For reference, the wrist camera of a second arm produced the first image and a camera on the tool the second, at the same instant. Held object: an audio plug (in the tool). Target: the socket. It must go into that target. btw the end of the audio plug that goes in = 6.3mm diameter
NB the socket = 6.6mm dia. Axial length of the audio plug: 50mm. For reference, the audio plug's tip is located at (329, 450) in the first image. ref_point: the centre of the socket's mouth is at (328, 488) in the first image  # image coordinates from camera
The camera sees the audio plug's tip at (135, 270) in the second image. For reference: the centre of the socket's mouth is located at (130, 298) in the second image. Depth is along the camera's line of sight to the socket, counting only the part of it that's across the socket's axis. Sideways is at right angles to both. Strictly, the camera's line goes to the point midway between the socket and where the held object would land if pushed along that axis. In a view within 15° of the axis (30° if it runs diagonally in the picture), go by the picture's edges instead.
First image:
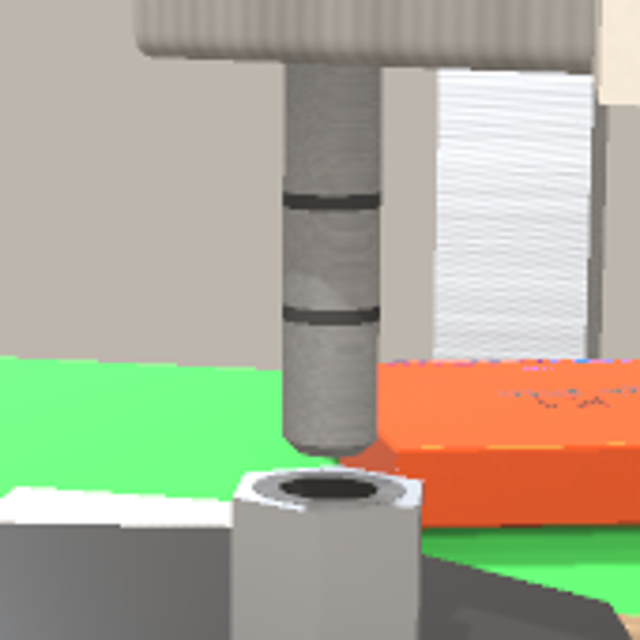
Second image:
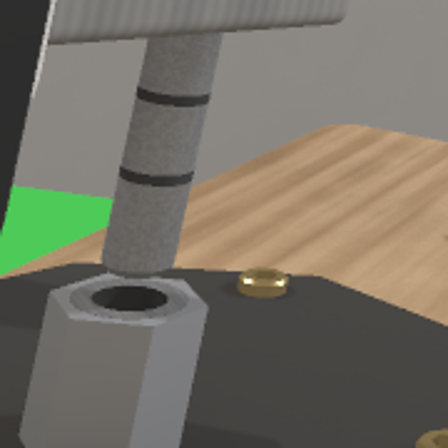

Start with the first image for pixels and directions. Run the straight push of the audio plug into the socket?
Yes. It's lined up and straight, so slide it straight in.
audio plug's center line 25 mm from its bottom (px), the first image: (333, 76)
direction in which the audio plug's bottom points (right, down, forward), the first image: [0.01, 0.99, 0.13]
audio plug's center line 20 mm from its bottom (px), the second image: (180, 61)
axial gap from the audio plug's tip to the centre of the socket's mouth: 2.6 mm
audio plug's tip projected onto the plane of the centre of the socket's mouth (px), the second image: (129, 298)
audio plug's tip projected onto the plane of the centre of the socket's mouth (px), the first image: (328, 488)
